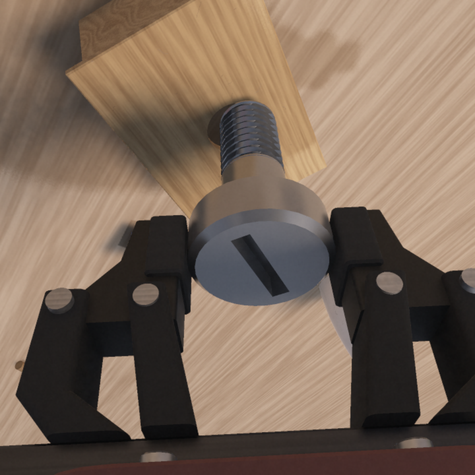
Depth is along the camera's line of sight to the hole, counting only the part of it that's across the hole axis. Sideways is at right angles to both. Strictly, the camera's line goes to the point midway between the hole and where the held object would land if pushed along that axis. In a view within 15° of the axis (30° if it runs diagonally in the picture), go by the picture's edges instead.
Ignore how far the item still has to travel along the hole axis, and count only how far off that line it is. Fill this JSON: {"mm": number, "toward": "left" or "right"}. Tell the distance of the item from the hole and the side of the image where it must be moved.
{"mm": 4, "toward": "left"}
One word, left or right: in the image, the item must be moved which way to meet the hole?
left
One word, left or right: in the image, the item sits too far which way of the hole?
right
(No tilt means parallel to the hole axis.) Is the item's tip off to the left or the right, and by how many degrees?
The right, 10.9°
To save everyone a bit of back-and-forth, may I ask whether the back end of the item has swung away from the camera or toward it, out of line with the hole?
Toward
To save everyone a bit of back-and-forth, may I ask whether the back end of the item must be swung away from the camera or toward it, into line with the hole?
Away
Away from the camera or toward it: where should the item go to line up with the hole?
Away from it
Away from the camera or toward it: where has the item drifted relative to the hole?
Toward it
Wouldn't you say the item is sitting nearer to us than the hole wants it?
Yes
